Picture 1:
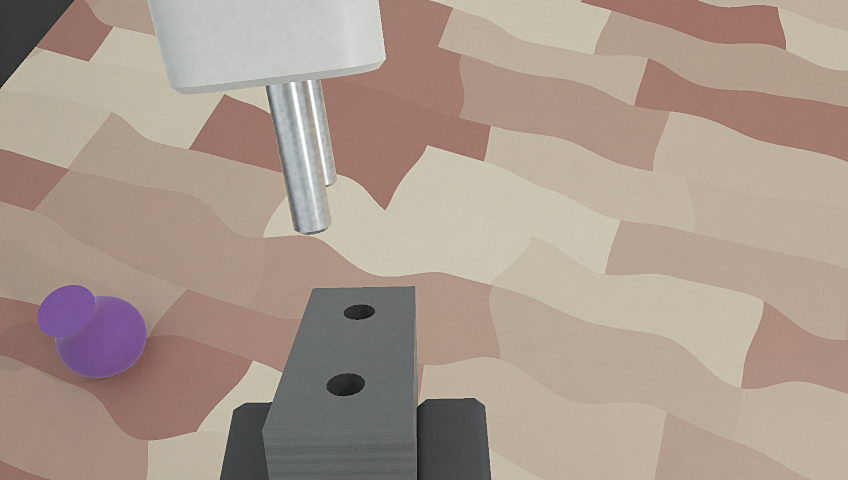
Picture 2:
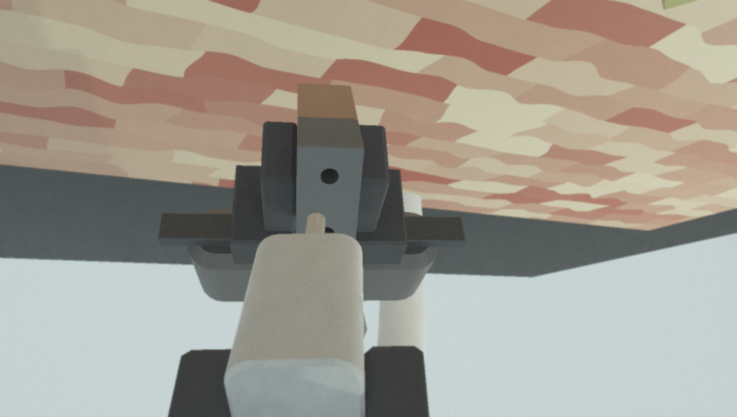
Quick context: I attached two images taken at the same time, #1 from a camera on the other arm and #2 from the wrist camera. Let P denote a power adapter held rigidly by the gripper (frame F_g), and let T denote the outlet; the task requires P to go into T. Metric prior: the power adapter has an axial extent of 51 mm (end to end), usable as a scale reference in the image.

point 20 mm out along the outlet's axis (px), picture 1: (343, 210)
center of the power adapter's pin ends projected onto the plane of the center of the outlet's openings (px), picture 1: (330, 344)
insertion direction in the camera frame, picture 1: [0.02, 0.93, 0.38]
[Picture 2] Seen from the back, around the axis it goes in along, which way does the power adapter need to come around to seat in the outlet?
Clockwise
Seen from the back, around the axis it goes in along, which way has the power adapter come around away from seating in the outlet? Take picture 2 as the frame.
Counterclockwise
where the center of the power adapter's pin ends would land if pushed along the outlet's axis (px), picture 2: (316, 205)
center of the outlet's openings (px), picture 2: (327, 206)
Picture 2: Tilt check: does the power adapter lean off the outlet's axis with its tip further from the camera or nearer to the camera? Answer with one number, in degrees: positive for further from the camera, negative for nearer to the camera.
1
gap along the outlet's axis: 20.8 mm
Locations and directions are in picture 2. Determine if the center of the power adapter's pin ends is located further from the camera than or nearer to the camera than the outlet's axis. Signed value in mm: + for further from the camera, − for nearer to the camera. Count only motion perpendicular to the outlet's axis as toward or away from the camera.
-0.5
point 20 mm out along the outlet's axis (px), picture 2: (331, 251)
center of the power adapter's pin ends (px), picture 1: (318, 204)
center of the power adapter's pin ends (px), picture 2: (318, 252)
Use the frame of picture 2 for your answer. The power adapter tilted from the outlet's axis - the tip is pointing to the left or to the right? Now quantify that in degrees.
right, 5 deg
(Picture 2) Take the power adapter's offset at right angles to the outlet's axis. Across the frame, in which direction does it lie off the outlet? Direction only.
left
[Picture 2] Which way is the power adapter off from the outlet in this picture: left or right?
left
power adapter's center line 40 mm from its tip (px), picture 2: (305, 386)
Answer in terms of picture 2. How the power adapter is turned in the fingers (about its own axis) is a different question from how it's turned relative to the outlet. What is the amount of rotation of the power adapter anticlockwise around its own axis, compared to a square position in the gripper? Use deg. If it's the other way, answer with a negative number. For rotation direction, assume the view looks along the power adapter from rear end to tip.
0
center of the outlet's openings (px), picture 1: (353, 344)
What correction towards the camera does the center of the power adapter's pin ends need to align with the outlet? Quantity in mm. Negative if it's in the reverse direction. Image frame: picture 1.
0.7
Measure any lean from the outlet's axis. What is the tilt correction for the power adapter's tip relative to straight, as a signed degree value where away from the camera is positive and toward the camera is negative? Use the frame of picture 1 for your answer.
+2°
